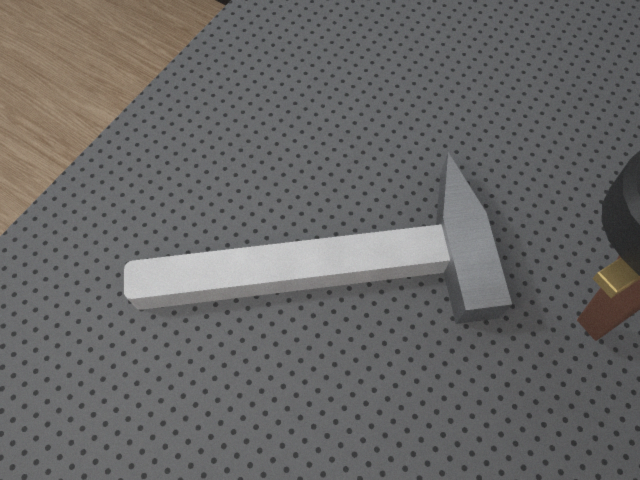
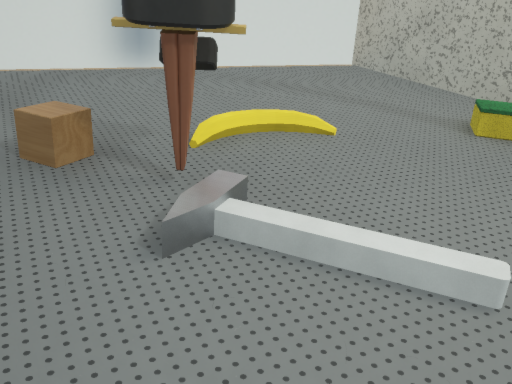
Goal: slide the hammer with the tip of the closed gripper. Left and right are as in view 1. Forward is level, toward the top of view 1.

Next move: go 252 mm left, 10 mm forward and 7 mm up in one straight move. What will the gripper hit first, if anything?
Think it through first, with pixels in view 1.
Path of the gripper's tip: [589, 328] to [142, 306]
Height above the table: 14 mm to 21 mm
After 43 mm, a finger hits the hammer at [511, 304].
Answer: The hammer
